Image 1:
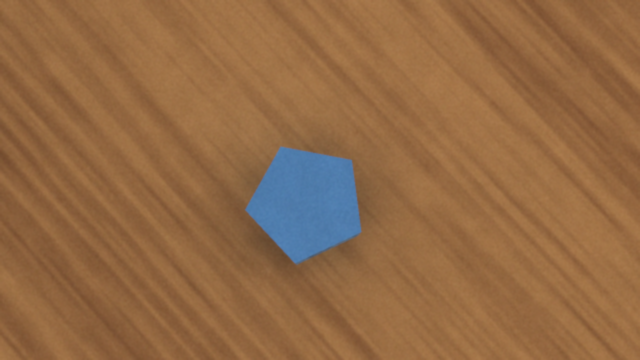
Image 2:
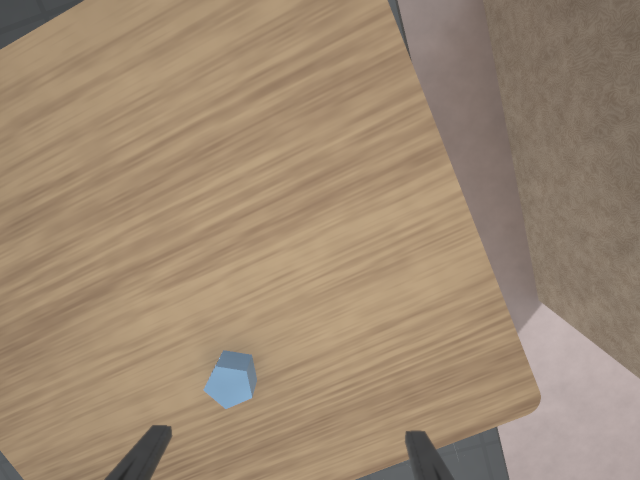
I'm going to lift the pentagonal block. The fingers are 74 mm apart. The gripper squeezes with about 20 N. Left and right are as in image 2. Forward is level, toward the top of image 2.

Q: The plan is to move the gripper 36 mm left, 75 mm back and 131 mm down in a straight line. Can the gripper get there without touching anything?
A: Yes
